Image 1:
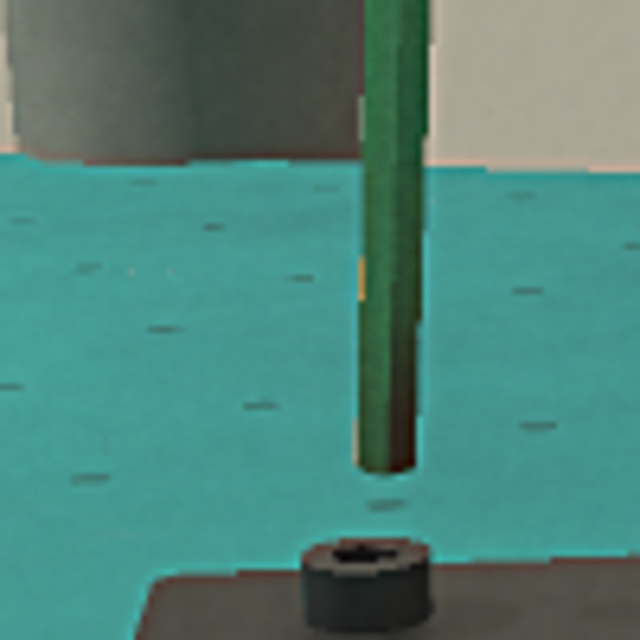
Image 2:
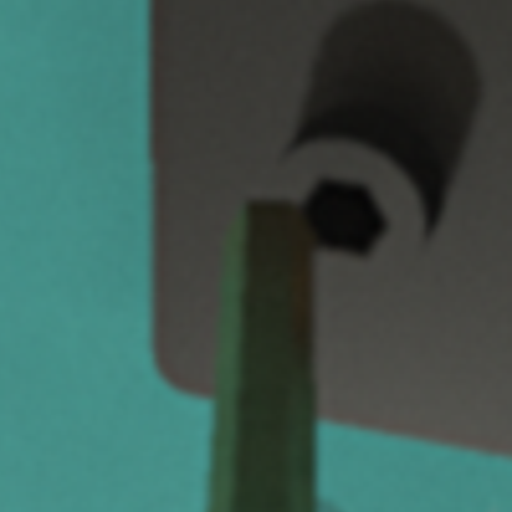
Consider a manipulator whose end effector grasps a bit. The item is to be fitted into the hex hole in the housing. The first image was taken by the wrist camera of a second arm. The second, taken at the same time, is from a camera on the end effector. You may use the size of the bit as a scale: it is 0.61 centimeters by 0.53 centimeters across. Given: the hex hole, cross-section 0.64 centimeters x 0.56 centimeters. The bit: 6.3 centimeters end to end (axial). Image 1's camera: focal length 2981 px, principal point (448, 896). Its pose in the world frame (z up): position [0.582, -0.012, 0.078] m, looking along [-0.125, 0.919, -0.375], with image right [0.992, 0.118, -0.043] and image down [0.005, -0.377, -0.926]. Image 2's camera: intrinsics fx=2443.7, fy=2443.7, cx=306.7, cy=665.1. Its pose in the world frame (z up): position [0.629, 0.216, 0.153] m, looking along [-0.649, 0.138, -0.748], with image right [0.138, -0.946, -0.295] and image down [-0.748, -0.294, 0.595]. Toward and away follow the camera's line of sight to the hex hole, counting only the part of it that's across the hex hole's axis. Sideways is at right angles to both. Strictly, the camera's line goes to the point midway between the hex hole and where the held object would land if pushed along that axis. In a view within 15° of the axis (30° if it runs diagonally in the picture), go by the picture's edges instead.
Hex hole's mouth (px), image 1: (365, 553)
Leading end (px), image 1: (385, 463)
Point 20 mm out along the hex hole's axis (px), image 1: (353, 332)
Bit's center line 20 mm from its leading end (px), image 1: (391, 261)
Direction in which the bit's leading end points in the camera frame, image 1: [-0.04, 0.78, 0.63]
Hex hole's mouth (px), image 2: (342, 218)
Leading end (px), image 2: (269, 233)
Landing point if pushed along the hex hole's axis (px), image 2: (302, 183)
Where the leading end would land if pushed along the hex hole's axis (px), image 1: (389, 544)
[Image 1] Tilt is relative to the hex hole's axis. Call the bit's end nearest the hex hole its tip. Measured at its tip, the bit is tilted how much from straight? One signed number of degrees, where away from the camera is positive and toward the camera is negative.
+17.2°
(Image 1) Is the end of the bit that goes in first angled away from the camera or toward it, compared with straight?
away
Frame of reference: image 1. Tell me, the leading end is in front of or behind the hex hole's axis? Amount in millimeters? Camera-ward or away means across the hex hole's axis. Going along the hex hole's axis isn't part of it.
3 mm behind
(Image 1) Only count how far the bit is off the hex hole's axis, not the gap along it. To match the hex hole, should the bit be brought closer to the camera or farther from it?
Closer
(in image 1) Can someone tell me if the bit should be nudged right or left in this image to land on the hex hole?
It should be nudged left.
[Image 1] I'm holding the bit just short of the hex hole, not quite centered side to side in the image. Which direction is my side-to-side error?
Rightward.
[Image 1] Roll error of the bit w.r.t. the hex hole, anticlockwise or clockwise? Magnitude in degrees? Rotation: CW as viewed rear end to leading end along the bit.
2.3° anticlockwise
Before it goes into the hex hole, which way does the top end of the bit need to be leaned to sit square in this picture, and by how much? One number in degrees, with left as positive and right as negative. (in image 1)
3.8°
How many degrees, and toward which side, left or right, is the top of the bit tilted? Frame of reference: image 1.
3.8 degrees, right
